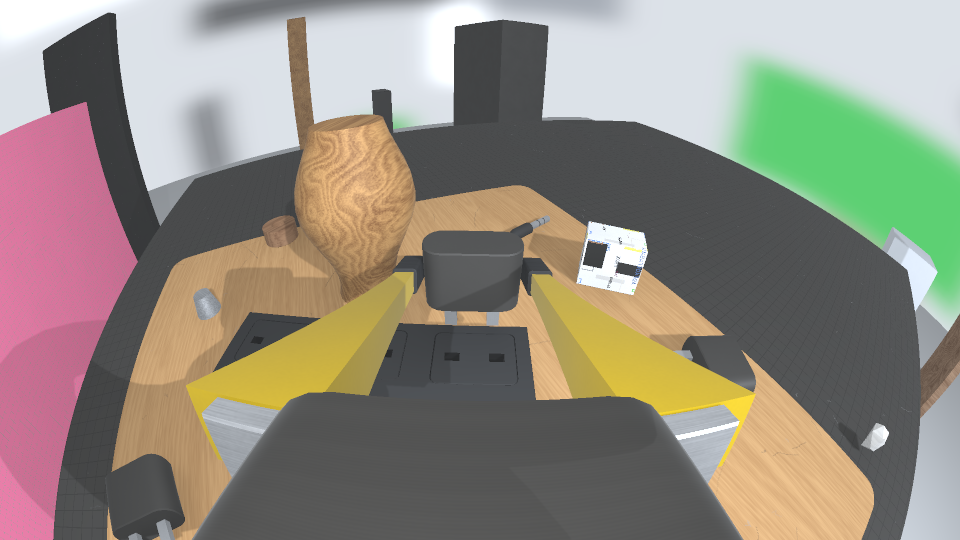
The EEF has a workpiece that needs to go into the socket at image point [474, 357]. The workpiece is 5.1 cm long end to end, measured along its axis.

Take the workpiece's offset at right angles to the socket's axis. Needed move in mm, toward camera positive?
23.8 mm

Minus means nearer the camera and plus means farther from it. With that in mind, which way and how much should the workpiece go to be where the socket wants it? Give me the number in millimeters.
-23.8 mm

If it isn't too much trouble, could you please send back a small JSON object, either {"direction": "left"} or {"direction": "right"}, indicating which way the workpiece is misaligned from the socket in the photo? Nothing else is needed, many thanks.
{"direction": "left"}

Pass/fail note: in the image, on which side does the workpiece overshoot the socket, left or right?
Left

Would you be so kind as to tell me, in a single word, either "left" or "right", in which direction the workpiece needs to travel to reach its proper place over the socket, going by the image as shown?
right
